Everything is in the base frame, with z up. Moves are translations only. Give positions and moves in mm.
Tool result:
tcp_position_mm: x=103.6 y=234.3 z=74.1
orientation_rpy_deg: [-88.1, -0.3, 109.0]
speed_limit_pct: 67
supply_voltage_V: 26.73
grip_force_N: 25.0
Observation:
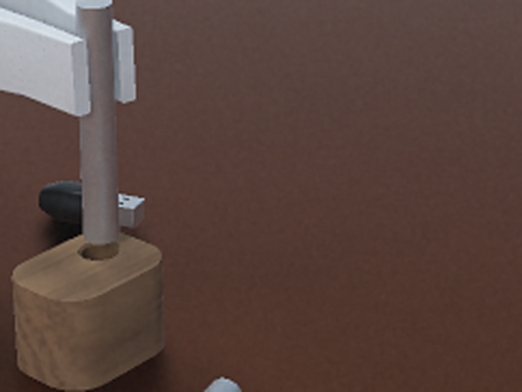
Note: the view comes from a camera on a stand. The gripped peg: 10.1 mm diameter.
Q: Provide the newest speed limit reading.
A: 67%
